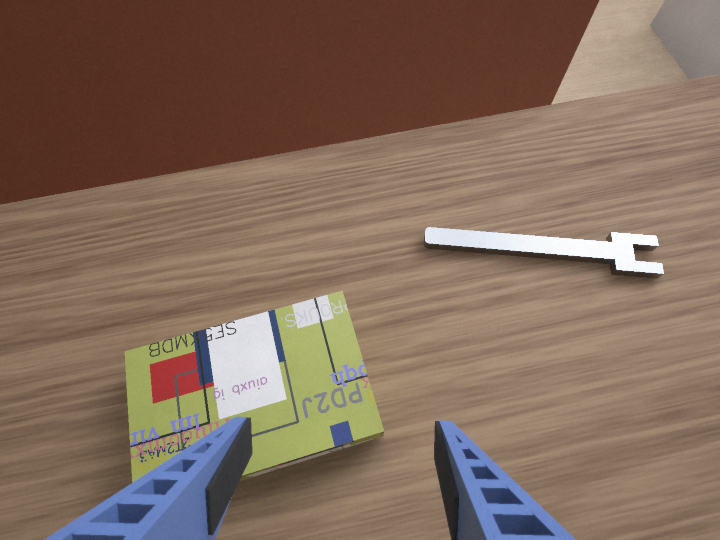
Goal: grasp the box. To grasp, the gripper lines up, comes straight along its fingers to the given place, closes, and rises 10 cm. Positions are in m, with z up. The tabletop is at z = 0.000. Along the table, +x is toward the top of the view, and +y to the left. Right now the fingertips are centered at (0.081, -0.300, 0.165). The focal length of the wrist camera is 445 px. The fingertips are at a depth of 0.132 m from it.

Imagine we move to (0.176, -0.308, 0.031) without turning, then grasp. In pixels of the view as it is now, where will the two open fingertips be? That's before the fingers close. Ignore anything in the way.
(330, 301) and (412, 302)

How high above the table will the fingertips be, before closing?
0.031 m

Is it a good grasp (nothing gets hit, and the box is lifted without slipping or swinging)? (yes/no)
no

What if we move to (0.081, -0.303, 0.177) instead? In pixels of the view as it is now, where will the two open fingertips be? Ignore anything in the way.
(254, 431) and (454, 435)

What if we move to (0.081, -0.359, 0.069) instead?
(422, 453) and (534, 456)
